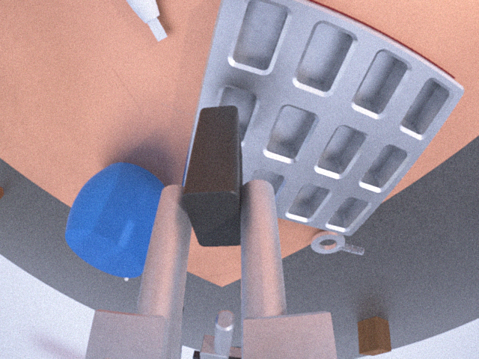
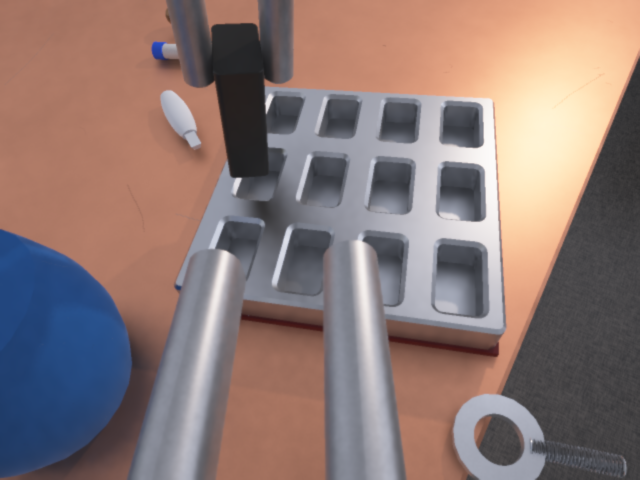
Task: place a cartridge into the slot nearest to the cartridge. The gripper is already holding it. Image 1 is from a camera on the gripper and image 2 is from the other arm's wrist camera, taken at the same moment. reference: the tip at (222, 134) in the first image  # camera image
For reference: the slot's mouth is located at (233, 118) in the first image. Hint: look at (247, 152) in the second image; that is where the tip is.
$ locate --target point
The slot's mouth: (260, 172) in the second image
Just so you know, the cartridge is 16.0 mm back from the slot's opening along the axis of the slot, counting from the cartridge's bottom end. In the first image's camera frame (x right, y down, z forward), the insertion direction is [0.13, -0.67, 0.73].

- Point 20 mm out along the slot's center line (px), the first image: (227, 137)
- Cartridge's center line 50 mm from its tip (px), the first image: (216, 206)
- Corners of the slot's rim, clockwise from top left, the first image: (223, 87), (258, 97), (241, 145), (210, 136)
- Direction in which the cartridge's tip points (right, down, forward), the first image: [0.00, -0.70, 0.72]
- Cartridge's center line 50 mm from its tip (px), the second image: (238, 65)
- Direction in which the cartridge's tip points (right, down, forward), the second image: [-0.06, 0.56, 0.83]
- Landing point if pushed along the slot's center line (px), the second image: (253, 174)
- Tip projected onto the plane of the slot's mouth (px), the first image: (227, 119)
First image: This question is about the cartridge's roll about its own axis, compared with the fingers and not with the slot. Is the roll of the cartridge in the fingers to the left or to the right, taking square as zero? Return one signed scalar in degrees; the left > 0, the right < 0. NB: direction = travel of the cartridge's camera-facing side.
0
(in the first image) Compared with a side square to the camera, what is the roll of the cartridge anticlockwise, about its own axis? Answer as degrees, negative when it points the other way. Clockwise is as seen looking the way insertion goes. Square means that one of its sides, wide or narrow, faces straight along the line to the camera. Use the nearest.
11
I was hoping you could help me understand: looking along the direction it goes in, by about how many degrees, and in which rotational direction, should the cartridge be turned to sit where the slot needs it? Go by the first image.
20° clockwise
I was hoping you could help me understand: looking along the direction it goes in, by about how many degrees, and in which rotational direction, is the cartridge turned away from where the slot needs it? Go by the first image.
20° counterclockwise
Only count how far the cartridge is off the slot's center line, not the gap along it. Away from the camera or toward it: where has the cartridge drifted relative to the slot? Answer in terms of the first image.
Away from it
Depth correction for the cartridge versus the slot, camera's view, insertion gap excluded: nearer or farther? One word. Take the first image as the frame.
nearer
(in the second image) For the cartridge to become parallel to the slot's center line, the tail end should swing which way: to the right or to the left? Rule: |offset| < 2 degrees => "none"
Left
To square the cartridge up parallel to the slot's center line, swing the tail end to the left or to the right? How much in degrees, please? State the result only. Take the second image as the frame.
Left, 7 degrees
